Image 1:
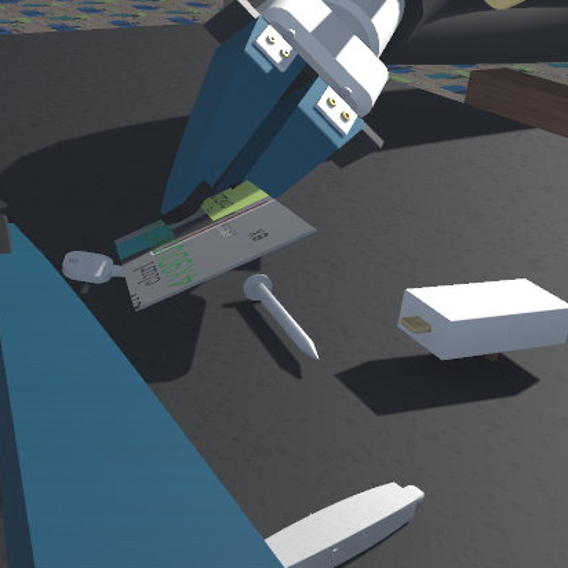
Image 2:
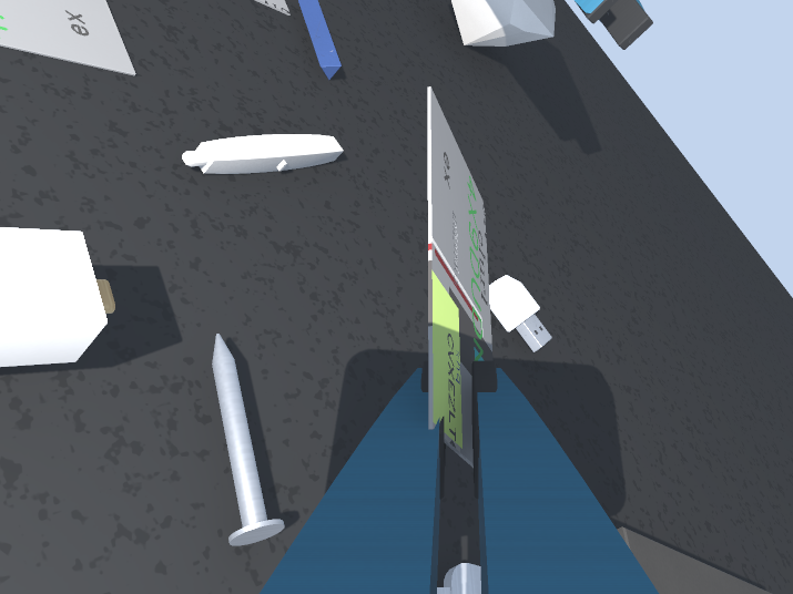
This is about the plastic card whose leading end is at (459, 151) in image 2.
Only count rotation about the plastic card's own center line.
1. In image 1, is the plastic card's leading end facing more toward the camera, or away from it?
toward
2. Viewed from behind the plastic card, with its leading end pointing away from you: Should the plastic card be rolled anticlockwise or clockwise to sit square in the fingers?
clockwise
